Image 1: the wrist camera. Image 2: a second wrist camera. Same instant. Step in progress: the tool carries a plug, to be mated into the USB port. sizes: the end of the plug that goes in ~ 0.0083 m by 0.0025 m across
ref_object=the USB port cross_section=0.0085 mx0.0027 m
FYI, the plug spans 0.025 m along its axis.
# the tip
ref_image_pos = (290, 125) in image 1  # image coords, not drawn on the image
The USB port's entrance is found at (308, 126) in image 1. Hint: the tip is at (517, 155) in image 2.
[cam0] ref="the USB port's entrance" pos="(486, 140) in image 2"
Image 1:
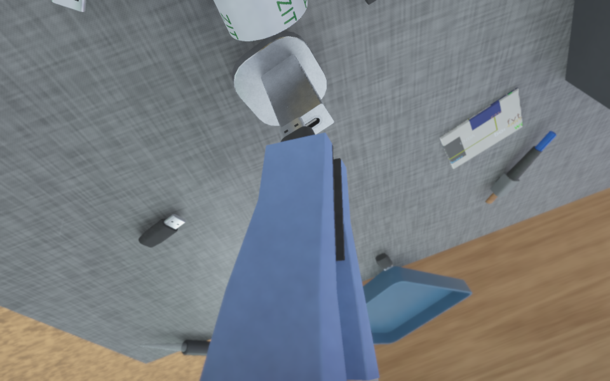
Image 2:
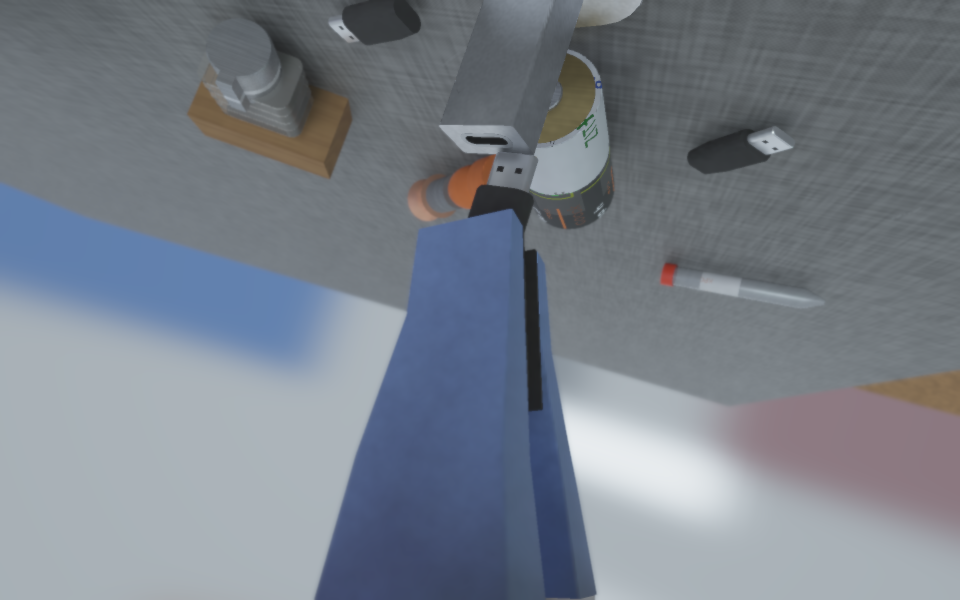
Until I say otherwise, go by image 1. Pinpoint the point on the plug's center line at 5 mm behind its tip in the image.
(294, 134)
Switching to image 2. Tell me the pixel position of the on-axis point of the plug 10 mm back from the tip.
(501, 208)
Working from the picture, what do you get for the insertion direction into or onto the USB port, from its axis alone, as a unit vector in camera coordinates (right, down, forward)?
[0.30, -0.94, 0.15]
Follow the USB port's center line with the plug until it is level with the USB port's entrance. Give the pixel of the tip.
(517, 154)
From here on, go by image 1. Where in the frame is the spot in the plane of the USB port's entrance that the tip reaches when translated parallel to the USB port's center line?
(290, 124)
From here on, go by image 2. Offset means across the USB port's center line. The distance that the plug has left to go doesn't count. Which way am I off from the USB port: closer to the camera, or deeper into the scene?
Deeper into the scene.
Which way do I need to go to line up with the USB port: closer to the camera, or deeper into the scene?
Closer to the camera.
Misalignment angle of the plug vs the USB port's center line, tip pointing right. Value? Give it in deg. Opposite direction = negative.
-1
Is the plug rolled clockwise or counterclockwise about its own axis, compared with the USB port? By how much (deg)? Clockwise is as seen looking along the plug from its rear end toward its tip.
Clockwise, 4 deg
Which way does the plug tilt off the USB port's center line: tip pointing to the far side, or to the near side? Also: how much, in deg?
Near side, 3 deg
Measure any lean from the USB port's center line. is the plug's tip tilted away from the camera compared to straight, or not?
no
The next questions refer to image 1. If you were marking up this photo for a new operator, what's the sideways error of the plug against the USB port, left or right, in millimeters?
Left, 5.0 mm
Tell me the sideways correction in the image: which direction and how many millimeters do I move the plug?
Right, 5.0 mm
